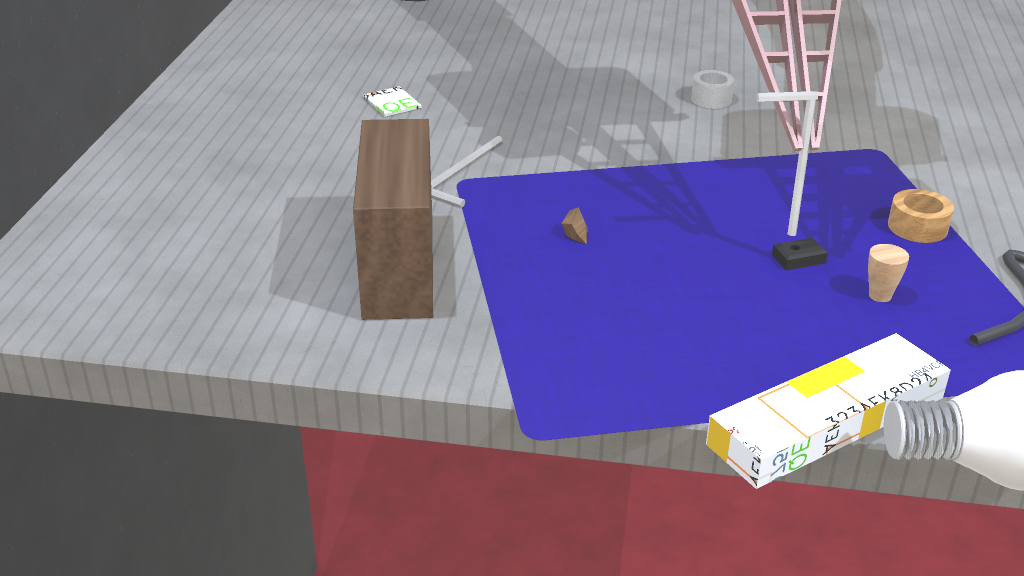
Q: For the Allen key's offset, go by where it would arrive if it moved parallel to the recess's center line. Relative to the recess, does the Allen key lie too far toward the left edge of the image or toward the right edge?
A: It lies too far toward the left edge.

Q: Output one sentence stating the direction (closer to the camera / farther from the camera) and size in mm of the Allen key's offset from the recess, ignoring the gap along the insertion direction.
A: The Allen key is 1.9 mm closer to the camera.

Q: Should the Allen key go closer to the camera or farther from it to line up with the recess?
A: Farther

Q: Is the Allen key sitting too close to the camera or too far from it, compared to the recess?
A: Too close

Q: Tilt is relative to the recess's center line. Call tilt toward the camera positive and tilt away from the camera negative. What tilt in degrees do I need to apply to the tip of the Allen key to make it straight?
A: -3°

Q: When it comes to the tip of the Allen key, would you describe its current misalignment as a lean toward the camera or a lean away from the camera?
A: Toward

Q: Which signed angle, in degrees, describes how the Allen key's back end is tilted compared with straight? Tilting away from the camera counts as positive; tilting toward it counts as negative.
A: +3°
